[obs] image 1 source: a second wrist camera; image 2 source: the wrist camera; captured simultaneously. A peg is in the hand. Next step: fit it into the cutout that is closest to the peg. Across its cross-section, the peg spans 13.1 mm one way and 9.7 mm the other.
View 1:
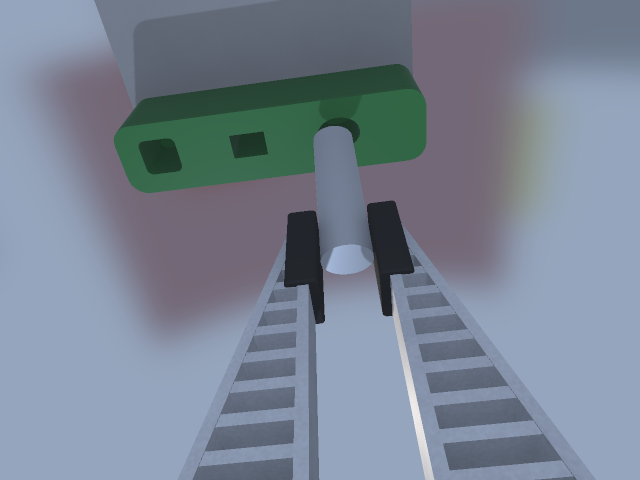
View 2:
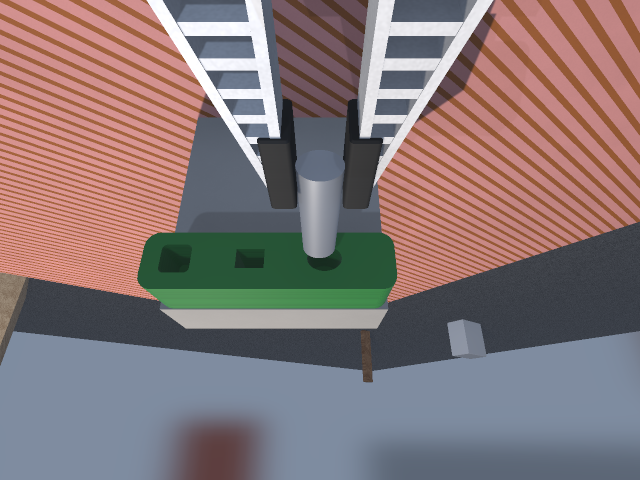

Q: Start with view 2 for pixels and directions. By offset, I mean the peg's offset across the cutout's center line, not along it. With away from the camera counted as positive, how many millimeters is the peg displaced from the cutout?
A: 1.6 mm

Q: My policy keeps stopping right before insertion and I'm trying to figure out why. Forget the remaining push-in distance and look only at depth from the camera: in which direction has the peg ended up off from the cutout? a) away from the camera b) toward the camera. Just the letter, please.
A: a

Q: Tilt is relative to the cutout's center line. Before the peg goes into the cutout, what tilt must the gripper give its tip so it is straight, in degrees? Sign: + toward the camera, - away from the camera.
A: +5°

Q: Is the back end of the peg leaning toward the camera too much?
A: Yes

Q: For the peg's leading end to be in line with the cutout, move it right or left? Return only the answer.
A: right

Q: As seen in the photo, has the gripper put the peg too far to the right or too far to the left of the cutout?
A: It has put it too far to the left.

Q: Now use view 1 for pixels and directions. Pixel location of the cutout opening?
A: x=338, y=133

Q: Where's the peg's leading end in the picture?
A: x=332, y=139

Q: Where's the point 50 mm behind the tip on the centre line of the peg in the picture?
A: x=344, y=234

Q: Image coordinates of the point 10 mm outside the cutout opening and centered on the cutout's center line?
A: x=340, y=145

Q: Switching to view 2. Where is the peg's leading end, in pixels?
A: x=319, y=246

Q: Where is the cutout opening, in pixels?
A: x=324, y=258

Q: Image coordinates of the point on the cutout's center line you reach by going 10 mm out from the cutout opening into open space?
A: x=324, y=248

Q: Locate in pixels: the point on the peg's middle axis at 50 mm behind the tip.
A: x=319, y=184

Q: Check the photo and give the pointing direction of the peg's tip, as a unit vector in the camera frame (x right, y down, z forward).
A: [-0.01, 0.37, 0.93]

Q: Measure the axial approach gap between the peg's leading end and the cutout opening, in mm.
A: 7.8 mm

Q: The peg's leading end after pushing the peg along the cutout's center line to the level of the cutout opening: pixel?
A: x=319, y=254

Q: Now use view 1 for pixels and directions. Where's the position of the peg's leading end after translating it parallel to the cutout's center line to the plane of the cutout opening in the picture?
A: x=331, y=129
